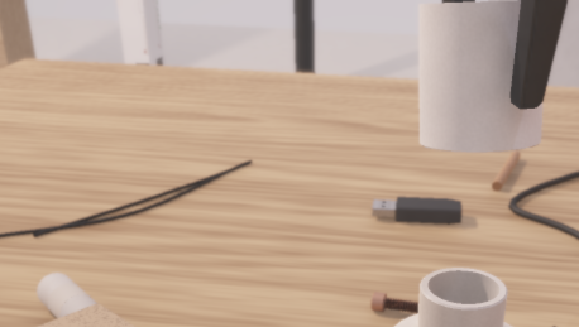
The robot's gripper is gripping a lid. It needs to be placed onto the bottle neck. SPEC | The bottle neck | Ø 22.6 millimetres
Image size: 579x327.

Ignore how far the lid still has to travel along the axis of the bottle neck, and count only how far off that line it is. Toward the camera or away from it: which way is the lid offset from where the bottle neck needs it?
Away
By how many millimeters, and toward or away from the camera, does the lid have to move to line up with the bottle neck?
7.1 mm toward the camera.
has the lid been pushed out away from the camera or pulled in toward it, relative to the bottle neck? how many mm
pushed out away from the camera, 7.1 mm
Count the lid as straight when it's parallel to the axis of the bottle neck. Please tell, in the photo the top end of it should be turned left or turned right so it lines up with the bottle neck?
right
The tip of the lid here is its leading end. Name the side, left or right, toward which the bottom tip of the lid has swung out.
right
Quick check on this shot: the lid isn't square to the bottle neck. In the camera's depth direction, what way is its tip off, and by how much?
Toward the camera, 8°
